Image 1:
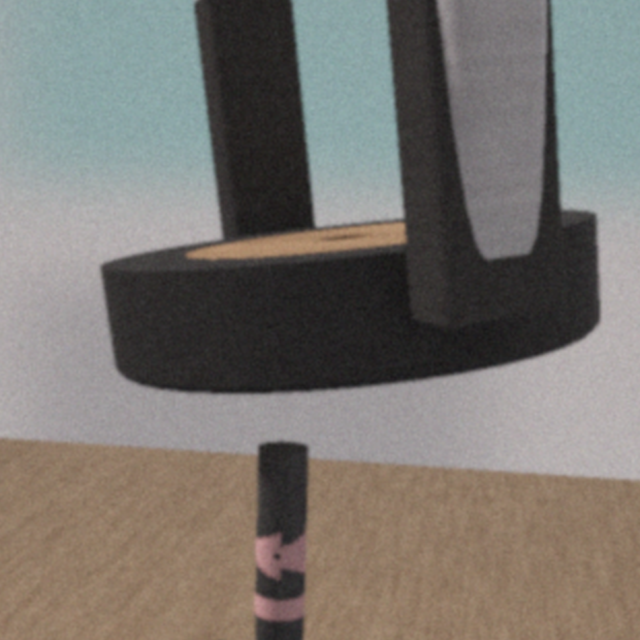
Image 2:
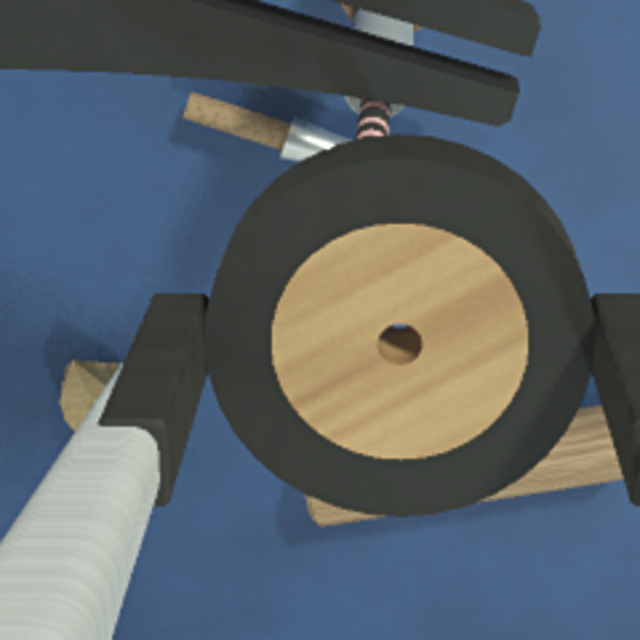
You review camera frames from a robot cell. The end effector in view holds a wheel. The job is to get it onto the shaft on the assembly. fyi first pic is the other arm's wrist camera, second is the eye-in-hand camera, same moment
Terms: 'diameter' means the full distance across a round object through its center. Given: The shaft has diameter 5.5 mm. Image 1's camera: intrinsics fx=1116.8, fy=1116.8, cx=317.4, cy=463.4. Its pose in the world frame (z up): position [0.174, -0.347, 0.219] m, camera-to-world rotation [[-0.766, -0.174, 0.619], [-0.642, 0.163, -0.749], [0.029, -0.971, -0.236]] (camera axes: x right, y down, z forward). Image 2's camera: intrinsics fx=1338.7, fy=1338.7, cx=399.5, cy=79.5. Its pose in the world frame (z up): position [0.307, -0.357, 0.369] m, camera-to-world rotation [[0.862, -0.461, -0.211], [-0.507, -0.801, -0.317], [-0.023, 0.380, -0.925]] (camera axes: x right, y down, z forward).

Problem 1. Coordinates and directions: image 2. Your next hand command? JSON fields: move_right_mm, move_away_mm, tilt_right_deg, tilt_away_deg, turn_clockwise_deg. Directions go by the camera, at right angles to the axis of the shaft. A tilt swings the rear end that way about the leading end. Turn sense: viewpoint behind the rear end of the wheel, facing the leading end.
{"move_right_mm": -6.1, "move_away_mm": -9.6, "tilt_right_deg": -1, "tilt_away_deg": 8, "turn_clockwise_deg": 0}
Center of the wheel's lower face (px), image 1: (355, 342)
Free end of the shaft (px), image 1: (283, 446)
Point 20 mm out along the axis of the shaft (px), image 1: (287, 255)
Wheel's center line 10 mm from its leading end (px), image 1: (347, 252)
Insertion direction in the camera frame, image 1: [-0.03, 0.97, 0.24]
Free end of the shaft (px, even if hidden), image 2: (364, 213)
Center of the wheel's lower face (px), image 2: (399, 308)
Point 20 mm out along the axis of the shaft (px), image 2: (357, 283)
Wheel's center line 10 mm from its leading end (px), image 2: (399, 339)
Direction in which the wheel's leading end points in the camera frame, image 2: [0.00, -0.25, 0.97]
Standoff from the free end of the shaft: 10 mm
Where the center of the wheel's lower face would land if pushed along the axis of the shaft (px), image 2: (401, 272)
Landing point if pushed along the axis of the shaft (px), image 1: (352, 432)

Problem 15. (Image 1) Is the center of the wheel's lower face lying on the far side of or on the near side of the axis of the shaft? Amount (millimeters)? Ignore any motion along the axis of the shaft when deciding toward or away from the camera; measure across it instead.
Far side, 9 mm

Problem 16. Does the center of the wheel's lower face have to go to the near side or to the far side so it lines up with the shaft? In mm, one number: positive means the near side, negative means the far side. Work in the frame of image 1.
+9

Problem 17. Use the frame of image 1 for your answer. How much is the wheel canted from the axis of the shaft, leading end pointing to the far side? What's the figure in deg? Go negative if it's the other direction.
+1

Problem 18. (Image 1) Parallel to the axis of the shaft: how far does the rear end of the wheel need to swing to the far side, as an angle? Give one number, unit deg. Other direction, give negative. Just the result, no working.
+1
